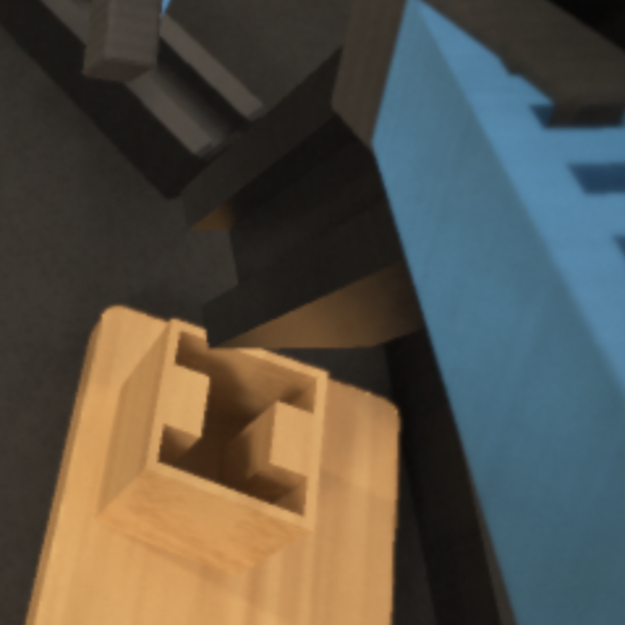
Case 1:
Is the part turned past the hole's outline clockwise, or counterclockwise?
counterclockwise
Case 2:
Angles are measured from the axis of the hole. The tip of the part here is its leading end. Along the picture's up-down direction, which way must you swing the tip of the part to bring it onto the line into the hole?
Downward
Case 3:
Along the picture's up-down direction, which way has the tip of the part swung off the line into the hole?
Upward
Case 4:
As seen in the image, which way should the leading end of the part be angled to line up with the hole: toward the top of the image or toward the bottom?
bottom
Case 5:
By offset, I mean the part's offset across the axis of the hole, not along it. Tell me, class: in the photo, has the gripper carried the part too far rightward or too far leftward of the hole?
It has carried it too far leftward.
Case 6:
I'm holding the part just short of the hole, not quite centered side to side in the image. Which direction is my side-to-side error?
Leftward.
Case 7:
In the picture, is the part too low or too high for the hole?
It's too high in the picture.
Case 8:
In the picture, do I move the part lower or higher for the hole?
Move it lower in the picture.
